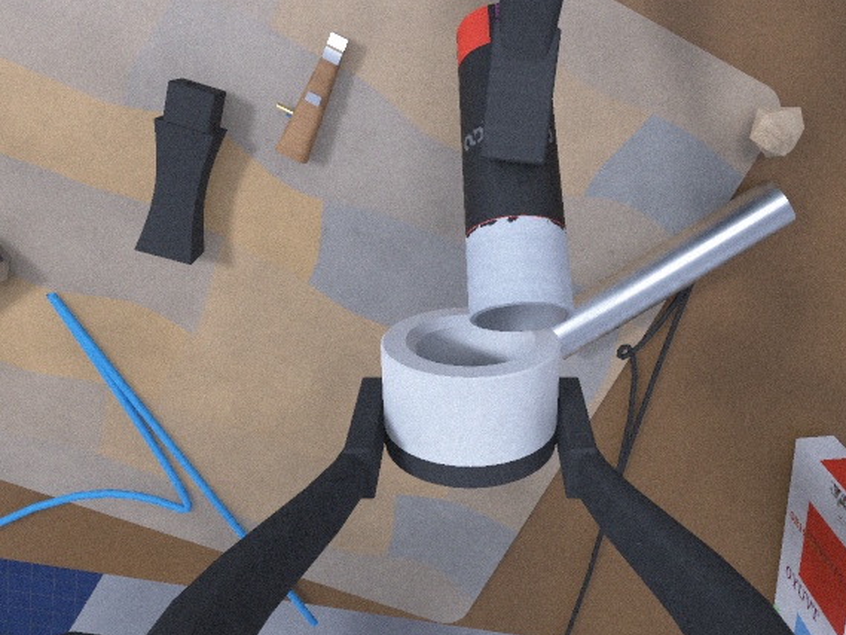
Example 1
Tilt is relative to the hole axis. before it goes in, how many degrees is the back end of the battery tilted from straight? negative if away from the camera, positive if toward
-38.1°

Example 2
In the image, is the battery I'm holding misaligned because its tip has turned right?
Yes

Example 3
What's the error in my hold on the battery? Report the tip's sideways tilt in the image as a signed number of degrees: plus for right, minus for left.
3.9°

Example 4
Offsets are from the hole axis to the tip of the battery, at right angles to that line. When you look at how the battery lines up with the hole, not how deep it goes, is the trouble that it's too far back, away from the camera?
No

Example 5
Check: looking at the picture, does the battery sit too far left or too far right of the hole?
Too far right

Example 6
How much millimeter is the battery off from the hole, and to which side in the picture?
10.5 mm to the right
